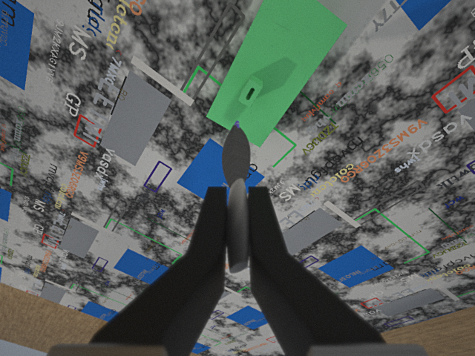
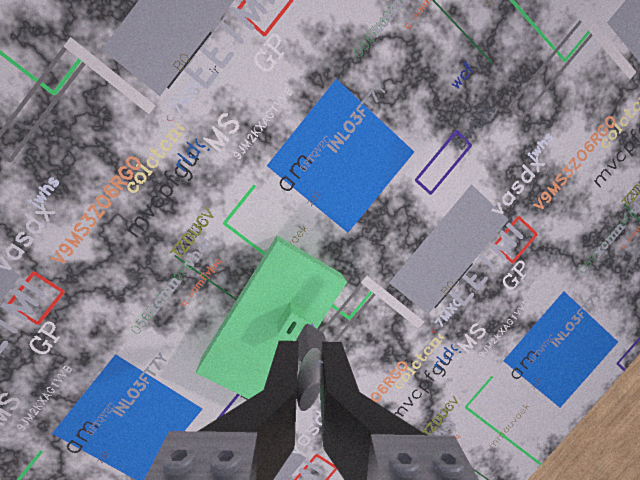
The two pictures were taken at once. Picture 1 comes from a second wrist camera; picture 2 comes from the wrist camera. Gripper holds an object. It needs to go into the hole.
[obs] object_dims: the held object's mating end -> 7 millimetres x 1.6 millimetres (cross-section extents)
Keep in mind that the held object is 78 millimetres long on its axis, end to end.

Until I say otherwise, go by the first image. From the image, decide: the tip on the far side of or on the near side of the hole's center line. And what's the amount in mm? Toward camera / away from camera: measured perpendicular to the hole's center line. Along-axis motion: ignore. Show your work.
The first image: tip at [235, 124], hole at [250, 94]
The second image: tip at [309, 329], hole at [291, 327]
Let g be the gap along the axis, d the offset away from the first image's camera, and s the offset to the right in the first image
s ≈ -4.2 mm
In the first image it looks 16.7 mm out along the axis: 0.23 g + 0.97 d + 0.06 s = 16.7
In the second image it looks 2.1 mm out along the axis: 0.39 g - 0.85 d - 0.35 s = 2.1
Solving: g = 26.2 mm, d = 11.3 mm
=> far side, 11.3 mm
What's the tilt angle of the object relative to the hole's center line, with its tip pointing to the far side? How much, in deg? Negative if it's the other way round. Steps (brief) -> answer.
Tip at [235, 124]
50 mm back along its center line: [236, 194]
If it were straight, that would be at [220, 176]
The difference has a component of 16.0 px to the far side
At about 2.18 px/mm, that's 16.0 / 2.18 = 7.3 mm
Its back end leans asin(7.3 / 50) = 8° that way, so its tip points to the near side
=> -8
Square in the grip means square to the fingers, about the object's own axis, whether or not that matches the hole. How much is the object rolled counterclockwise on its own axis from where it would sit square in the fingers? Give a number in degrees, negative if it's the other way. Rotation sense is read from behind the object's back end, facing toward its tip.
-28
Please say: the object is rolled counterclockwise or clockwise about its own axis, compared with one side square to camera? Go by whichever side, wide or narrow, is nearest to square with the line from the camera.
clockwise
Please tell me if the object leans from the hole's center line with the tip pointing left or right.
left
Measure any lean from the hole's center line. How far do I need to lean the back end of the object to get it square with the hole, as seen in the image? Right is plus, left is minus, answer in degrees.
-8°
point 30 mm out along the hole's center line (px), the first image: [247, 108]
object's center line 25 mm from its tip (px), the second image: [309, 343]
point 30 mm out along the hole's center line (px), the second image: [295, 353]
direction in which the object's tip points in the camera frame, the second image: [-0.03, 0.01, 1.00]
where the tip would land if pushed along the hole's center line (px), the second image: [304, 310]
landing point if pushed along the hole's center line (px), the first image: [239, 110]
